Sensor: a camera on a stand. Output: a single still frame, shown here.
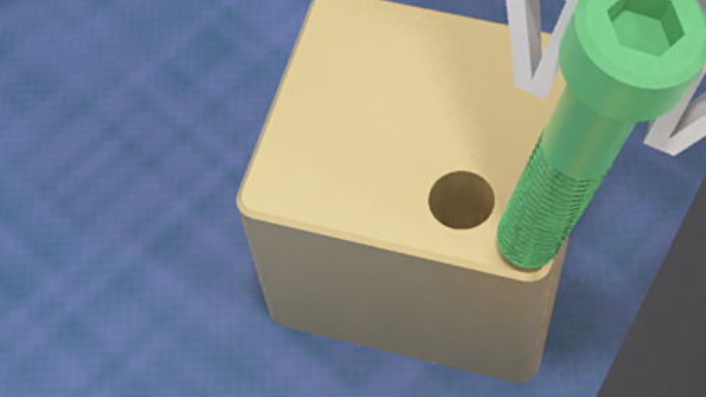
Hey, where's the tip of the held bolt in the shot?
(527, 238)

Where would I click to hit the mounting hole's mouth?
(461, 199)

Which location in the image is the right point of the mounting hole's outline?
(494, 201)

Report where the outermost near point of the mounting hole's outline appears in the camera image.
(459, 230)

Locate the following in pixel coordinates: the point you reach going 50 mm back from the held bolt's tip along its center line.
(616, 76)

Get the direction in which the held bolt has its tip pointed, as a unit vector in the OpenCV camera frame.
[-0.14, 0.50, 0.86]

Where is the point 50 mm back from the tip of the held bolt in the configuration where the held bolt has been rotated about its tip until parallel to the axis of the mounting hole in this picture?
(543, 49)

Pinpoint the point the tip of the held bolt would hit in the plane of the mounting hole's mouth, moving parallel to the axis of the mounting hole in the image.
(526, 243)

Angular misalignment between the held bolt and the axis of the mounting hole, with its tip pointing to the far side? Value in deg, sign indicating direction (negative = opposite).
+3

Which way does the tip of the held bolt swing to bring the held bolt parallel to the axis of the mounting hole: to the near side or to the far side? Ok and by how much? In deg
Near side, 3 degrees

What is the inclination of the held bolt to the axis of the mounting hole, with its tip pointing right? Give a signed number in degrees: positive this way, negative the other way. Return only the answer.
-10

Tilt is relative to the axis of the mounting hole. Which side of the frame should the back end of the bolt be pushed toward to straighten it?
Left

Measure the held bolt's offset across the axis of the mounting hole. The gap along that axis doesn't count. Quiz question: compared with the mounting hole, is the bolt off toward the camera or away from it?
Toward it

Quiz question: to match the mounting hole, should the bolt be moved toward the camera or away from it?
Away from it
